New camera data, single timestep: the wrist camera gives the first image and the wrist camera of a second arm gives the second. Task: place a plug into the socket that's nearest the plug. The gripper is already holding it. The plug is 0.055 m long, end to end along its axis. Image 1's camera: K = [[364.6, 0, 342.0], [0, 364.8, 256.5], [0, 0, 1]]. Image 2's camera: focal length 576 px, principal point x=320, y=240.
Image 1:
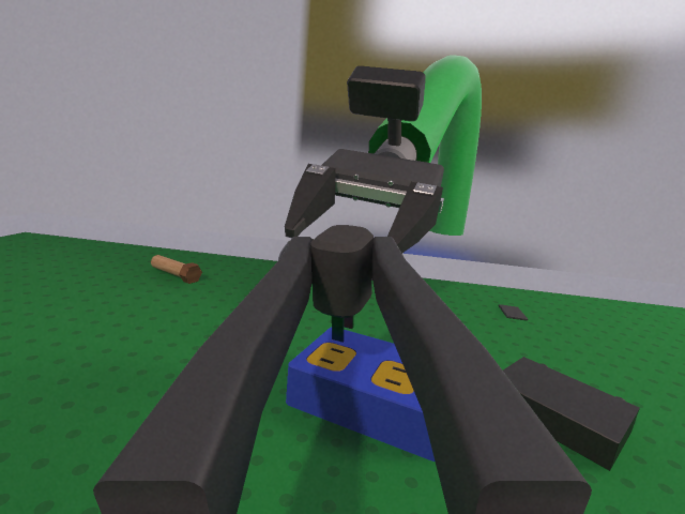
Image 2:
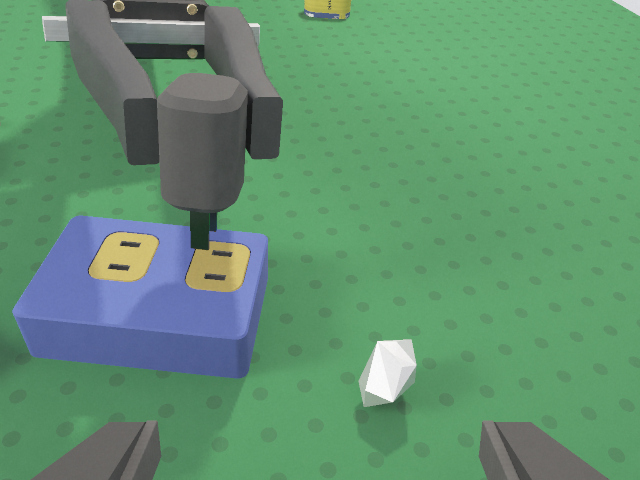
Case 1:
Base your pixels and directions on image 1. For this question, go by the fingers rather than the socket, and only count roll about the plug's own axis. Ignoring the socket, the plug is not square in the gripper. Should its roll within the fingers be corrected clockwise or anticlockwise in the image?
Anticlockwise
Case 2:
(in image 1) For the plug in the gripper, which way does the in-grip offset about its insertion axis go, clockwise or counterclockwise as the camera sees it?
clockwise
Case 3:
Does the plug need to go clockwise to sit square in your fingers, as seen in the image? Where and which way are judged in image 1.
No
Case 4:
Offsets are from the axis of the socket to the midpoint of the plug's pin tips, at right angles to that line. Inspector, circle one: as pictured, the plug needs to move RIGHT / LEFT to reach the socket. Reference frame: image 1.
Left
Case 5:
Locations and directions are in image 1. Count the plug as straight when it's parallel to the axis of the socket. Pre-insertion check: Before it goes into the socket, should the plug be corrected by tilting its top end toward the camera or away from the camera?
Its top end should be tilted 9° away from the camera.
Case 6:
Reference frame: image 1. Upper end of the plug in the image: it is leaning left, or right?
left
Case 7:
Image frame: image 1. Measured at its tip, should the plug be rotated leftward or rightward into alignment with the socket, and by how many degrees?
Leftward, 5°
